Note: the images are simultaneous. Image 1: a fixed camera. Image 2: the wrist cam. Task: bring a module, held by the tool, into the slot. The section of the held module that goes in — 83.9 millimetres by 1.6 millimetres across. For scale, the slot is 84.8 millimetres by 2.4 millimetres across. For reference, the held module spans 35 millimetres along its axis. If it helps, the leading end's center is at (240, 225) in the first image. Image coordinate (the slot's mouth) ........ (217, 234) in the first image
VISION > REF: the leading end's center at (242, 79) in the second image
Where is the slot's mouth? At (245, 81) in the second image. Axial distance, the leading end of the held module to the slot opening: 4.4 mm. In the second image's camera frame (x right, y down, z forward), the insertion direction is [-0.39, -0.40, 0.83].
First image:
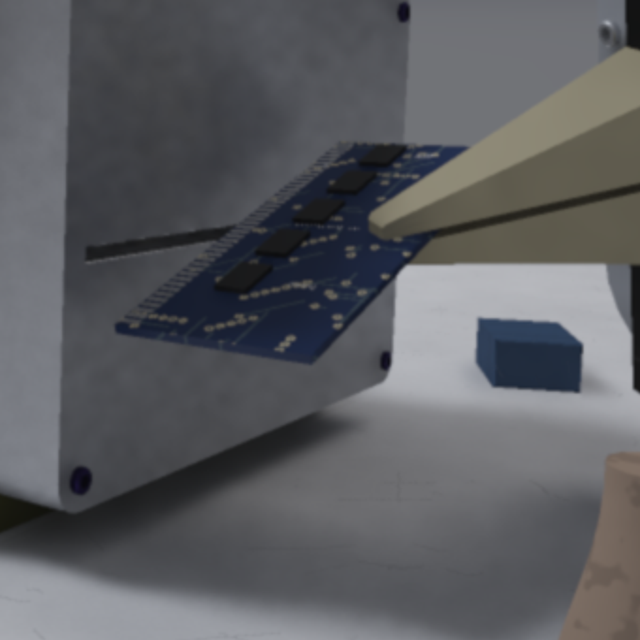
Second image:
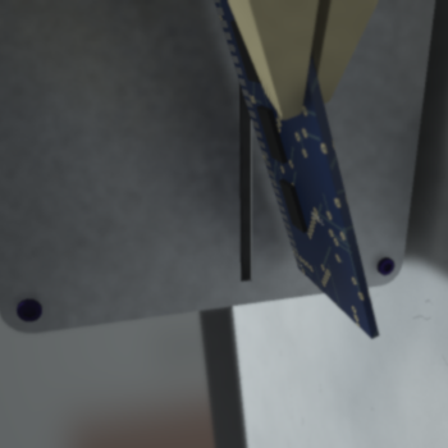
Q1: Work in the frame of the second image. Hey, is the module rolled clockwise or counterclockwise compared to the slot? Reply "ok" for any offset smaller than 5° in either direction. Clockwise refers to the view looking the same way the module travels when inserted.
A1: counterclockwise
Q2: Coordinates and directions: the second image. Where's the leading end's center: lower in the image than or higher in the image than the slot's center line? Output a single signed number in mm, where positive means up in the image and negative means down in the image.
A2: 0
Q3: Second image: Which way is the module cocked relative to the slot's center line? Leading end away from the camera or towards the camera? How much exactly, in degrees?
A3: 0°
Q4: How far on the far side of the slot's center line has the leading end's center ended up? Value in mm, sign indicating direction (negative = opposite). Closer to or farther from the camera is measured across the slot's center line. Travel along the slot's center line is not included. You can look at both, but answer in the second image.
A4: -2
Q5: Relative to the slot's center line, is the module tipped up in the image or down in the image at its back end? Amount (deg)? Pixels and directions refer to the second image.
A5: down, 1°
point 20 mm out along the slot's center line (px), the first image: (317, 244)
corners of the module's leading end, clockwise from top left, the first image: (119, 319), (335, 144), (335, 151), (121, 328)
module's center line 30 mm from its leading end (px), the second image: (304, 97)
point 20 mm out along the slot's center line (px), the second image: (282, 88)
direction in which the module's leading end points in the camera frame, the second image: [-0.38, -0.43, 0.82]
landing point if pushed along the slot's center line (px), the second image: (235, 78)
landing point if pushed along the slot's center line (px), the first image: (219, 223)
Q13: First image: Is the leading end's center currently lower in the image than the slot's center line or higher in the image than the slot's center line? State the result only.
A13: higher
